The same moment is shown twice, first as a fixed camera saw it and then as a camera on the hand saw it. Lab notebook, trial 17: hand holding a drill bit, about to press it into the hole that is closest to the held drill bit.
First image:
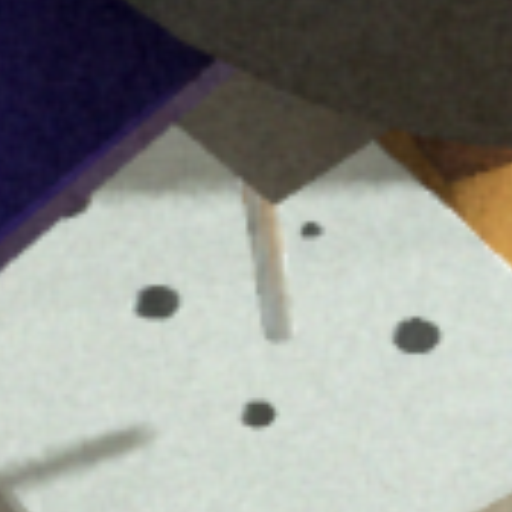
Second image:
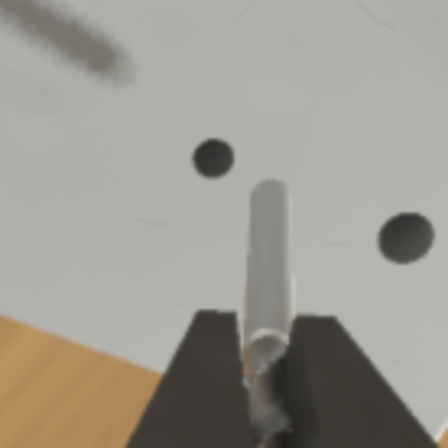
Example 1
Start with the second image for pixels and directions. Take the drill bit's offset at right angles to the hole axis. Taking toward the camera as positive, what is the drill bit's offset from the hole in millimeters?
-1 mm

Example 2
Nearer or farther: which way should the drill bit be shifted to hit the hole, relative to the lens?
Nearer

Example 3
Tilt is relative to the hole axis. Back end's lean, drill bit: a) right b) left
b

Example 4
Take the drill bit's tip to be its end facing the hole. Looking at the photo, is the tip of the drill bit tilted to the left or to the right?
To the right.

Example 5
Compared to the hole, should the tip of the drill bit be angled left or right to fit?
Left.

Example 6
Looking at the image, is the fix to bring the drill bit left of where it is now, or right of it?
The fix is to bring it left.

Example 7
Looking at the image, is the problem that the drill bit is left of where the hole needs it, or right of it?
It's right of it.

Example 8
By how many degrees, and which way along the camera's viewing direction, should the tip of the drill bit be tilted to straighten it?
2° toward the camera

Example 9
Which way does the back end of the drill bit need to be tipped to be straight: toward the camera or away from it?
The back end needs to be tipped away from the camera.

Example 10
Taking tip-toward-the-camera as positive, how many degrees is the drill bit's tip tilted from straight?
-2 degrees
